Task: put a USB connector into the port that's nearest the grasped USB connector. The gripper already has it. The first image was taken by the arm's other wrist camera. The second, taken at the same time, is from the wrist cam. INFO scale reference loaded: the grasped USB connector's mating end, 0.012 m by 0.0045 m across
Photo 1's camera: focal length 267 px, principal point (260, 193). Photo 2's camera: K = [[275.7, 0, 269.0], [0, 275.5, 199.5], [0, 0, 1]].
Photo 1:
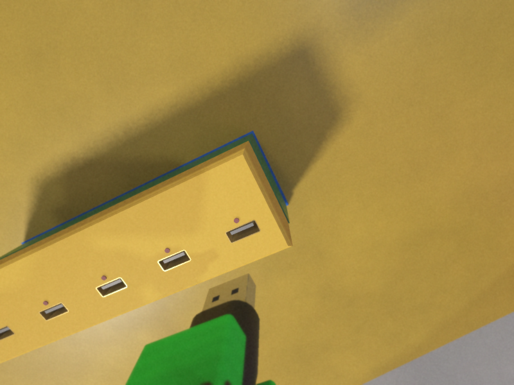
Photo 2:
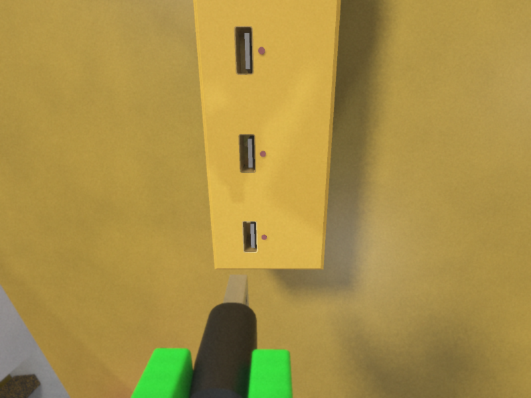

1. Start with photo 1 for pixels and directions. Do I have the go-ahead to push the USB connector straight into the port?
Yes. It's lined up and straight, so guide it straight in.
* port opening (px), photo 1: (242, 231)
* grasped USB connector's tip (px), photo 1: (232, 287)
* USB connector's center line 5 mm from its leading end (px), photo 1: (229, 300)
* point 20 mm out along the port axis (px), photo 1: (237, 260)
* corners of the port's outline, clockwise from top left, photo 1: (225, 232), (254, 220), (260, 230), (231, 242)
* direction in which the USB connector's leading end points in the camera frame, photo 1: [0.02, -0.31, 0.95]
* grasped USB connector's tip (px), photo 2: (239, 294)
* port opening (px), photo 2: (250, 237)
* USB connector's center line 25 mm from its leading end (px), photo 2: (223, 388)
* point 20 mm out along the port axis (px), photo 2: (244, 266)
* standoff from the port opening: 33 mm
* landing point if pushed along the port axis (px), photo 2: (249, 237)
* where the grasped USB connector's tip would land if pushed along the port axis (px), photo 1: (242, 231)
